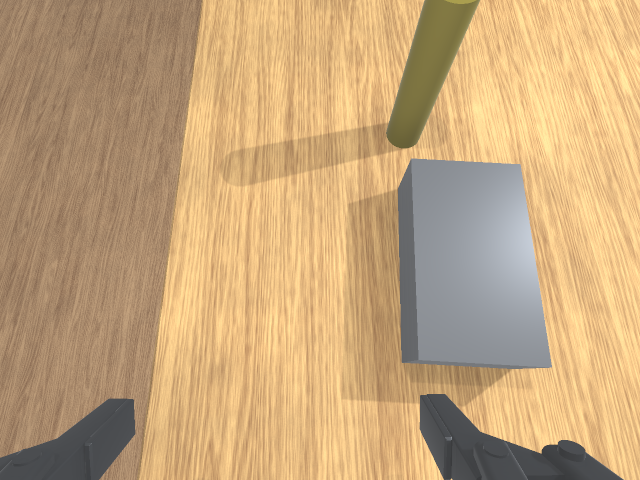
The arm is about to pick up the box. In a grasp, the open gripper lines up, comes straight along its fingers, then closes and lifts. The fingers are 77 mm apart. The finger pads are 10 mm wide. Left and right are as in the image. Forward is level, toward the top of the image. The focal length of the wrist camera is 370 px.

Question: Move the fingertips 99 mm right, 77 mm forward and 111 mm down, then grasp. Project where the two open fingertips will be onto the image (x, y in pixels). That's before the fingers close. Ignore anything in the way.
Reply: [396, 262] and [518, 261]

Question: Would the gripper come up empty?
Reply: No.

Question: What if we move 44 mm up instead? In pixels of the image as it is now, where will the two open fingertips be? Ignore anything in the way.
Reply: [9, 443] and [491, 436]

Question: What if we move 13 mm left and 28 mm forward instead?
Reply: [107, 310] and [367, 307]

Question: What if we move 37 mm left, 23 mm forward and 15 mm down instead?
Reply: [57, 333] and [291, 330]

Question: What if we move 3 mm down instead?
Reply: [140, 414] and [416, 410]
